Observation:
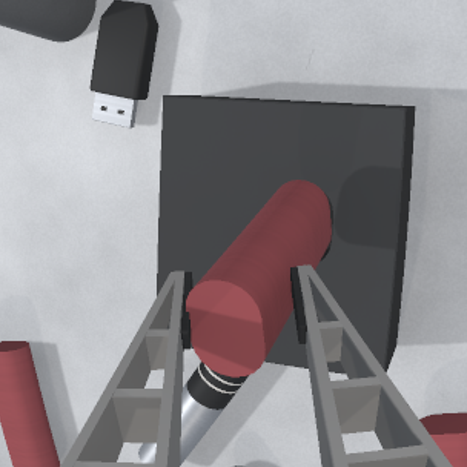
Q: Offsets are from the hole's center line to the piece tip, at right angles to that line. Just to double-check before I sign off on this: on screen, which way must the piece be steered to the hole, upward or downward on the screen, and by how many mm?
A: Downward, 3.9 mm
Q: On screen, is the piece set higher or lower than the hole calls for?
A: higher
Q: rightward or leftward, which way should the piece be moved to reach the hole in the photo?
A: leftward
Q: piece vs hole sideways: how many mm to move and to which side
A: 3.4 mm, left
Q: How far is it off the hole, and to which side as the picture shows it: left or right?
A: 3.4 mm to the right
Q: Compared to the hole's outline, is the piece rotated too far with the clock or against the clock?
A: against
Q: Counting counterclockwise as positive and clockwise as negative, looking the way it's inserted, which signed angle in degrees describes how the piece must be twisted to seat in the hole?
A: -5°
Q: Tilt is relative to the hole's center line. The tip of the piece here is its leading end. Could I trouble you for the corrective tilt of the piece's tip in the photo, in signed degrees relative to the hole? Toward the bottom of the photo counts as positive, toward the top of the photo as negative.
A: +12°
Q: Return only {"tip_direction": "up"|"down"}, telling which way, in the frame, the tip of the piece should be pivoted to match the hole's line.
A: {"tip_direction": "down"}
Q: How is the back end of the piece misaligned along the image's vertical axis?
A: Tilted down
